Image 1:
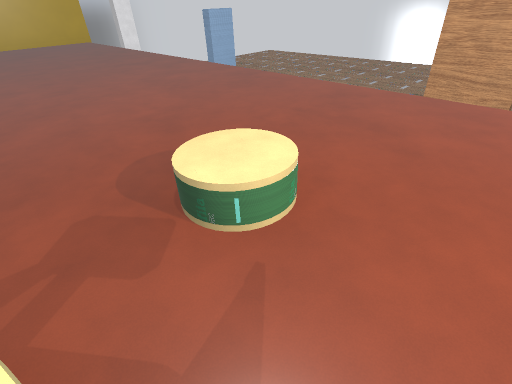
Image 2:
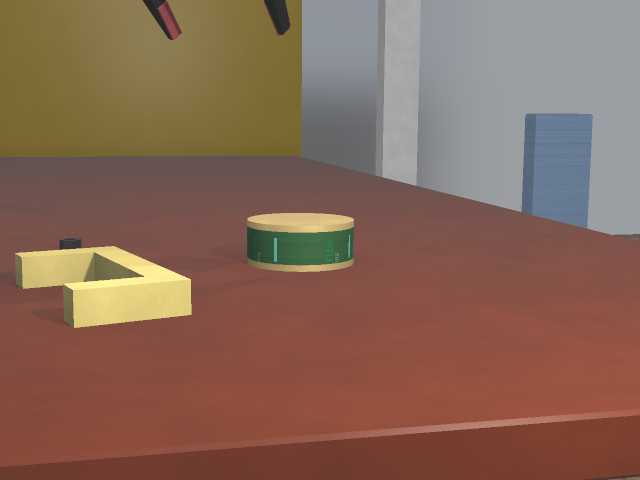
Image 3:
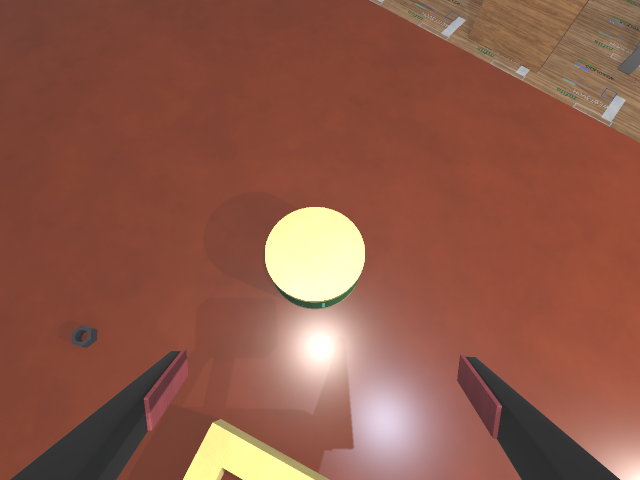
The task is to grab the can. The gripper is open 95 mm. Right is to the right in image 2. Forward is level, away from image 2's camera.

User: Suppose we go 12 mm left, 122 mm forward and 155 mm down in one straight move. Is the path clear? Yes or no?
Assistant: No
